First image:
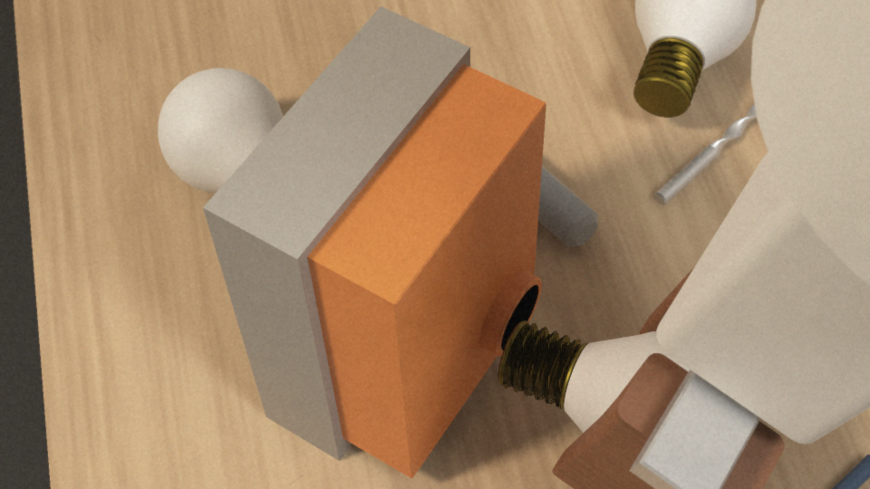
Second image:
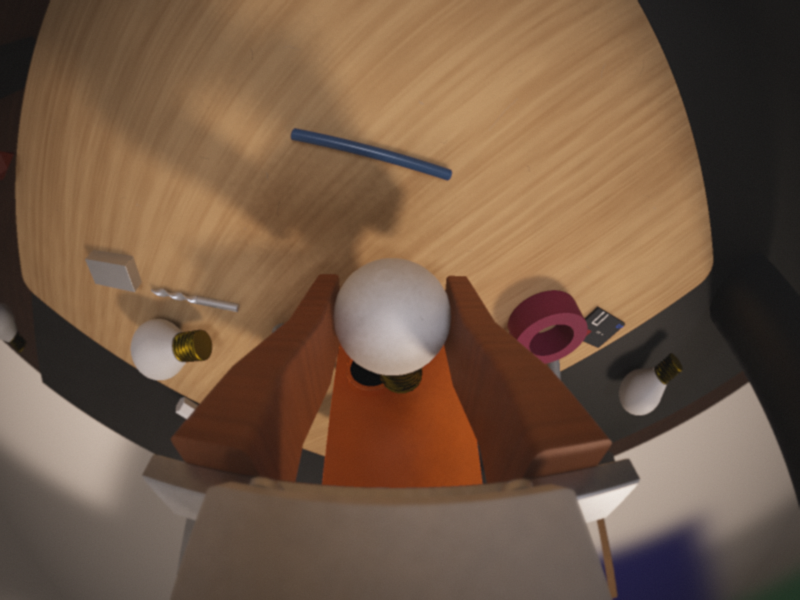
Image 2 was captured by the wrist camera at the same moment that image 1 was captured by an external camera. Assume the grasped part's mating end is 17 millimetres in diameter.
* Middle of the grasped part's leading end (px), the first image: [511, 352]
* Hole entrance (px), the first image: [520, 317]
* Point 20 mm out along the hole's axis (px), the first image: [592, 355]
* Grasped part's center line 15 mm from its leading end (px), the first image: [570, 374]
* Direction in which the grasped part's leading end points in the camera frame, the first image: [-0.89, -0.31, 0.34]
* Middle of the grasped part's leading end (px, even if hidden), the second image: [401, 375]
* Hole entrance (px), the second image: [371, 368]
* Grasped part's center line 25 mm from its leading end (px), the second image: [396, 340]
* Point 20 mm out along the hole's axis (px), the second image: [369, 338]
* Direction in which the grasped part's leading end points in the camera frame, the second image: [0.08, 0.66, 0.75]
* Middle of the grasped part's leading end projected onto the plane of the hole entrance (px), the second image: [401, 382]
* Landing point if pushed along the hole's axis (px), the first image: [493, 342]

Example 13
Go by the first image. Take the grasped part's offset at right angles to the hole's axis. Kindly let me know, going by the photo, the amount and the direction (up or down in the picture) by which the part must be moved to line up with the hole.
Up, 8.3 mm

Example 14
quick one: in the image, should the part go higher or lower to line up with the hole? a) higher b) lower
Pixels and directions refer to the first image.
a

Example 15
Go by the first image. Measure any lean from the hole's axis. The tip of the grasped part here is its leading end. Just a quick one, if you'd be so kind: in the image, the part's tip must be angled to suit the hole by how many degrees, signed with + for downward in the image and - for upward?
-8°

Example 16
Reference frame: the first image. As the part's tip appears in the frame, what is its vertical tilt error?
Tip tilted down

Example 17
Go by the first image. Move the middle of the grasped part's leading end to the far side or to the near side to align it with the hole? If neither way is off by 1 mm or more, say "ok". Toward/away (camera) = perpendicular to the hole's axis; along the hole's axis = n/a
Far side

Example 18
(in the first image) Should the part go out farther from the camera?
Yes

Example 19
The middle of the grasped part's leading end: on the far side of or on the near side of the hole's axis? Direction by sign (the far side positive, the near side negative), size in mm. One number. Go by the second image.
-7.2

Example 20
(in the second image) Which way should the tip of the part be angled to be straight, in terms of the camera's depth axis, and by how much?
Toward the camera, 5°

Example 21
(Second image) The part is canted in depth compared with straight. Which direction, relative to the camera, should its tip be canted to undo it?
Toward the camera
